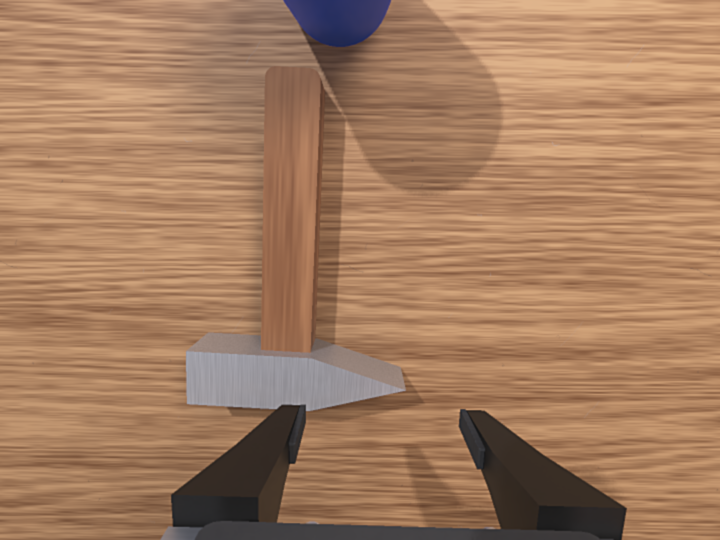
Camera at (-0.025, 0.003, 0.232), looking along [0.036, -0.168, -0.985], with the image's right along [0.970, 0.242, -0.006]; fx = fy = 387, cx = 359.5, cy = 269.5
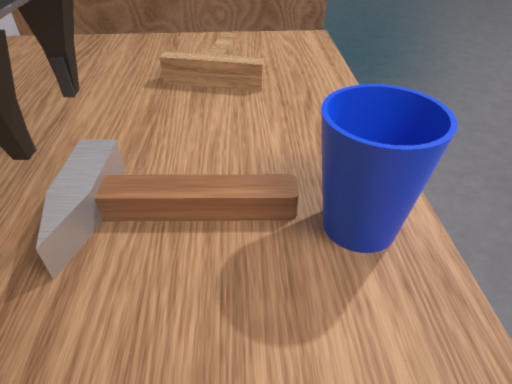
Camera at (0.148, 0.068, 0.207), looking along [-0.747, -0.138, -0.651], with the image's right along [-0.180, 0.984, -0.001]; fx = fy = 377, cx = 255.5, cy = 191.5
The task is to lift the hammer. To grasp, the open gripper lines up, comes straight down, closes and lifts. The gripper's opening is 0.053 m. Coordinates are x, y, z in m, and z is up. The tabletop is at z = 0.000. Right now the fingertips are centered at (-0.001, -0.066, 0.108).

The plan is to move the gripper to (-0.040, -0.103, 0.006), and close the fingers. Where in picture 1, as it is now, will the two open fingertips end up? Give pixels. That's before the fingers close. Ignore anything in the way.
(254, 364) and (339, 366)

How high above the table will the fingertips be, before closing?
0.006 m

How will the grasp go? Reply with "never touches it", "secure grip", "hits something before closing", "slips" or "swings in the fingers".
hits something before closing

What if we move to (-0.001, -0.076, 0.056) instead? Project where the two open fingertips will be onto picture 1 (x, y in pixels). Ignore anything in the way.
(317, 374) and (426, 377)

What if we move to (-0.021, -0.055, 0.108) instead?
(255, 372) and (410, 376)
